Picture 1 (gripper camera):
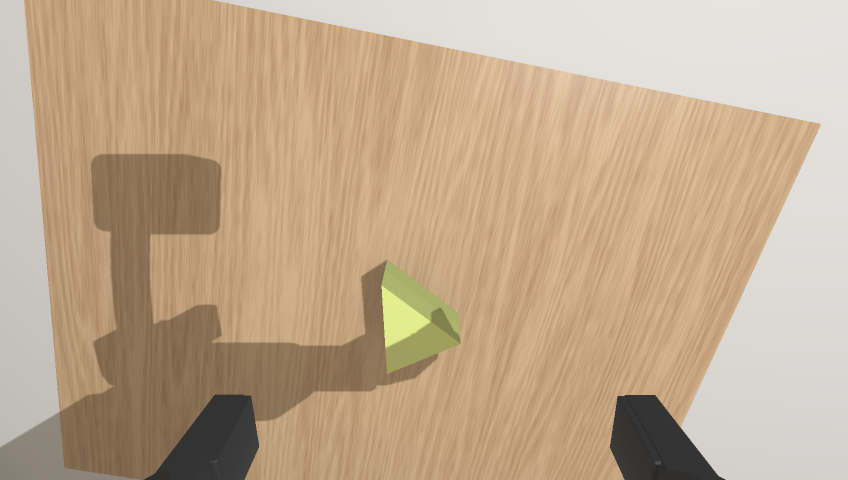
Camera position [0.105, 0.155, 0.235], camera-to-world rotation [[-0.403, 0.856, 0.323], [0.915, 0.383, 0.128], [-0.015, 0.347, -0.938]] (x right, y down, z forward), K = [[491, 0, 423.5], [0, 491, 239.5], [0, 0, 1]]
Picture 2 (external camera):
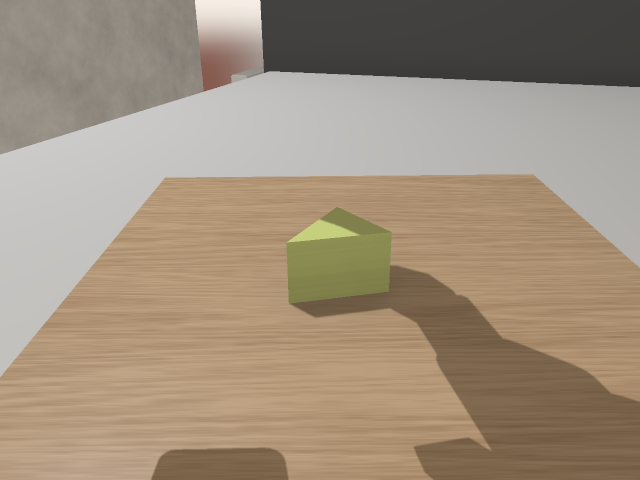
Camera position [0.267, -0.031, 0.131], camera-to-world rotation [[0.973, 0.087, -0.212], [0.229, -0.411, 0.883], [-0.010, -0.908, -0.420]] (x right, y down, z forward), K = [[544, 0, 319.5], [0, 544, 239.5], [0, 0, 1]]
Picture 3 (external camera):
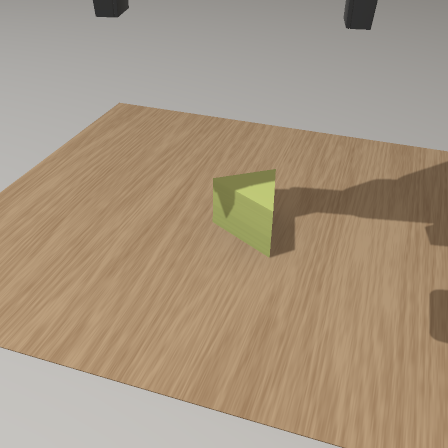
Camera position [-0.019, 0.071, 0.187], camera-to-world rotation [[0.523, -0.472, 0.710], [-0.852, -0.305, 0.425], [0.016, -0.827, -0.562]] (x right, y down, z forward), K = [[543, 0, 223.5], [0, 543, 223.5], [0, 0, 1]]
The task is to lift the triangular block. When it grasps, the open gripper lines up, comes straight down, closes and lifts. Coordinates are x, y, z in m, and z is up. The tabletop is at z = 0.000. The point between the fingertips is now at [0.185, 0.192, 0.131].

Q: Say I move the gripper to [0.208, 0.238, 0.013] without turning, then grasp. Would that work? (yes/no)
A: no

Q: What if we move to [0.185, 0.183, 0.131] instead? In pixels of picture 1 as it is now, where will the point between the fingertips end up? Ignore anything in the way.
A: [401, 409]

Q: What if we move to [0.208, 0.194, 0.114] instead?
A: [411, 439]

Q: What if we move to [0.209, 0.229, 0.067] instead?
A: [493, 385]

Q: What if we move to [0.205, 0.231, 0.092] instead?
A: [511, 424]

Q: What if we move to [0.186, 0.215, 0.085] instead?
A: [491, 354]

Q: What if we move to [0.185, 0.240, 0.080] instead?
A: [552, 369]

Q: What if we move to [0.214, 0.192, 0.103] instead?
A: [397, 426]
